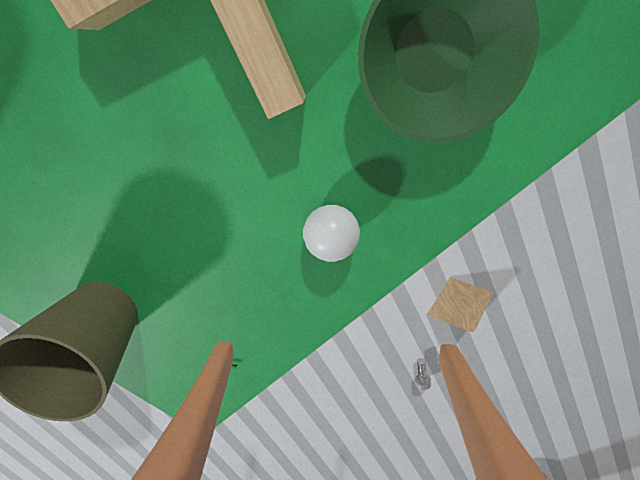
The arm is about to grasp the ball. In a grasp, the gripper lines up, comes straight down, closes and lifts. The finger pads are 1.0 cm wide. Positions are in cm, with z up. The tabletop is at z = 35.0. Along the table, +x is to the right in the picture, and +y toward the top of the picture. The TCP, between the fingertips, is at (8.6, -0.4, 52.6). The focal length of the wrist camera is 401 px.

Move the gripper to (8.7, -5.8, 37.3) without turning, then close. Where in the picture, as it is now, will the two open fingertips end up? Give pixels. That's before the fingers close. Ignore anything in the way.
(282, 268) and (383, 268)

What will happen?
The fingers miss it, and close on air.

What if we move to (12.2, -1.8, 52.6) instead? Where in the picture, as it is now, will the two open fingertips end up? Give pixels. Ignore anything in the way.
(325, 378) and (525, 380)

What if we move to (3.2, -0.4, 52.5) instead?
(99, 345) and (301, 347)

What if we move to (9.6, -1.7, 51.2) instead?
(266, 350) and (451, 352)

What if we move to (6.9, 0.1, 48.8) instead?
(213, 283) and (384, 285)

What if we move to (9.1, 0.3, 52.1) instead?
(247, 325) and (452, 326)

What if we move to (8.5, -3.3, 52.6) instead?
(237, 402) and (428, 404)

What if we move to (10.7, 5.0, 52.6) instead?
(281, 223) and (527, 224)

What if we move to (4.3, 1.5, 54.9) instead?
(78, 352) and (330, 355)
